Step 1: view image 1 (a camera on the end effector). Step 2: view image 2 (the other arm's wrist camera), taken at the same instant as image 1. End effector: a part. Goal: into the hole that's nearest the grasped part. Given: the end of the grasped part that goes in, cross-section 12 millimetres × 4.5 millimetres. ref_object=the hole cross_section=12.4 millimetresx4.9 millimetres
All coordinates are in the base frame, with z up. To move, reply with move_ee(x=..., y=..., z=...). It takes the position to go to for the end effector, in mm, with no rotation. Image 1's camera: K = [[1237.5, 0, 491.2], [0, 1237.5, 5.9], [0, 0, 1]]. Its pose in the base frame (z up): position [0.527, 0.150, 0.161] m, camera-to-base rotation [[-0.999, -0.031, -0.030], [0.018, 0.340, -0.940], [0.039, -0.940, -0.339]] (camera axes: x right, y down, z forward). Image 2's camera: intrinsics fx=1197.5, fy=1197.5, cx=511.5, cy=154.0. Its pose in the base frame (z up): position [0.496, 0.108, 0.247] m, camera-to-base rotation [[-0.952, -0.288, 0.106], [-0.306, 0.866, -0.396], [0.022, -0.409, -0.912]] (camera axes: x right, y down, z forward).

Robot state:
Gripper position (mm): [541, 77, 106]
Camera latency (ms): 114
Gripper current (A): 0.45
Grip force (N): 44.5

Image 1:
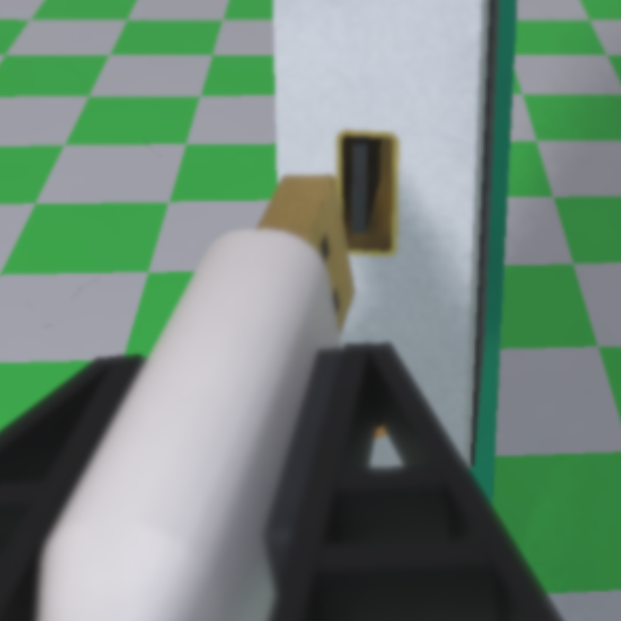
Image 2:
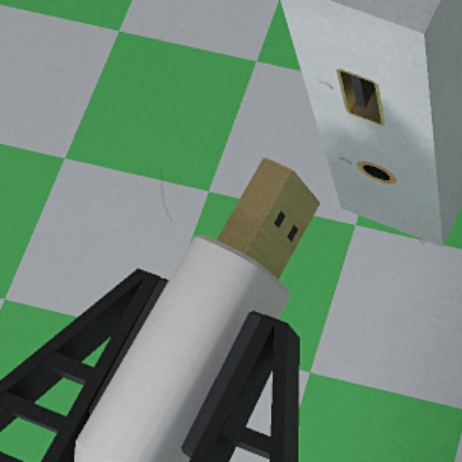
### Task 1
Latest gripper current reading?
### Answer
0.45 A
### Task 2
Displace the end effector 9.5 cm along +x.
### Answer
move_ee(x=636, y=77, z=106)
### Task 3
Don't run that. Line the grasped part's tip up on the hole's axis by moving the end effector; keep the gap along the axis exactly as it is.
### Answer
move_ee(x=539, y=77, z=101)
